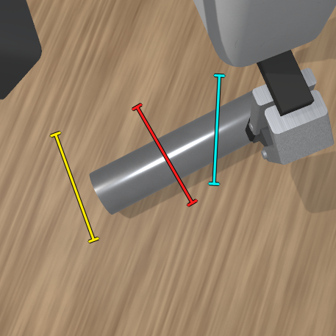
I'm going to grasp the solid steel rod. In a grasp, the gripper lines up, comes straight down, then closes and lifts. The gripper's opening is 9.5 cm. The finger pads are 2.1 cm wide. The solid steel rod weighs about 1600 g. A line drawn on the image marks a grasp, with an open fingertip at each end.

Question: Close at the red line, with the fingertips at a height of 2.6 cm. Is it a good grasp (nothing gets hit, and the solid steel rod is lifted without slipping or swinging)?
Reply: No.
